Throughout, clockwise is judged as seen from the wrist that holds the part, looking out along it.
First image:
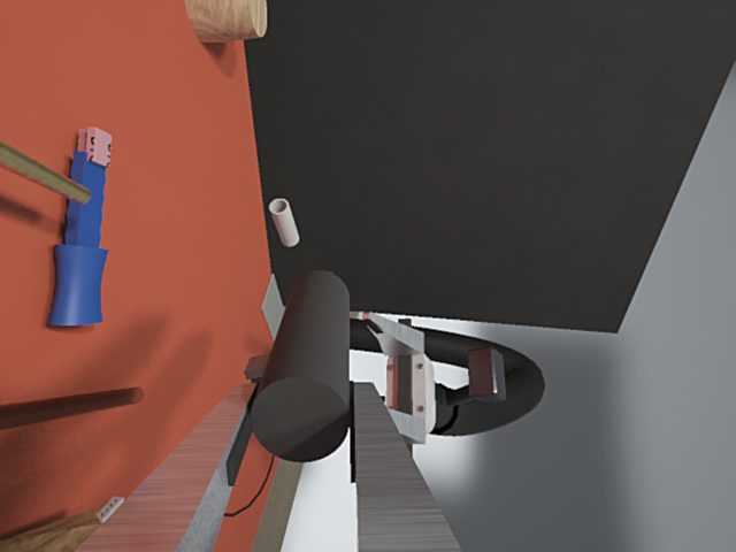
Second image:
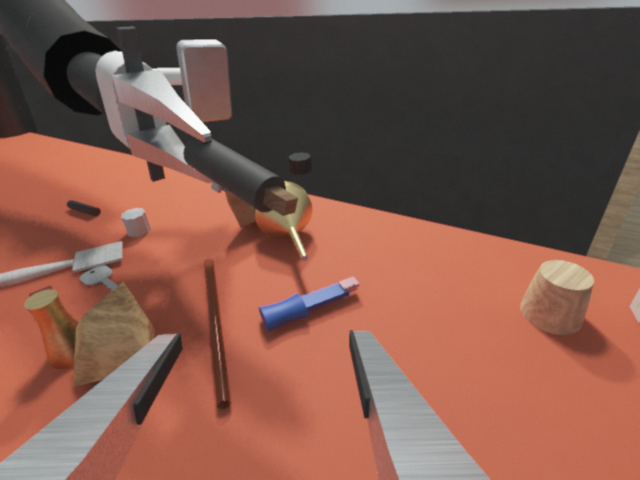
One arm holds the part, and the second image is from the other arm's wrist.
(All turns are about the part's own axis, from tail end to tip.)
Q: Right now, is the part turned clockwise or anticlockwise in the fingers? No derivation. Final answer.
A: Anticlockwise
